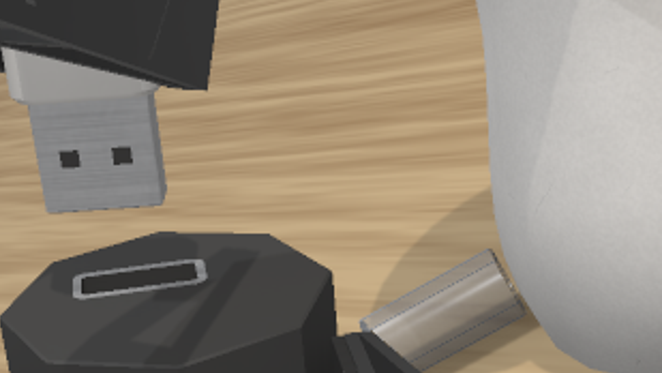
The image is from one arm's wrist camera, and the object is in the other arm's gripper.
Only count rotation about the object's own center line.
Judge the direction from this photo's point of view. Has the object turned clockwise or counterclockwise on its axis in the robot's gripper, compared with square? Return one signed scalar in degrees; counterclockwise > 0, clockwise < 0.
+27
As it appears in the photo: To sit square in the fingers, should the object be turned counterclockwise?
No
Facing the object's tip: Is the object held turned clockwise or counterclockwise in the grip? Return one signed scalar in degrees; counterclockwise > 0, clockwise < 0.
-27
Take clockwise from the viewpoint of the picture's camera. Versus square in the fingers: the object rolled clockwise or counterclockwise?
Counterclockwise
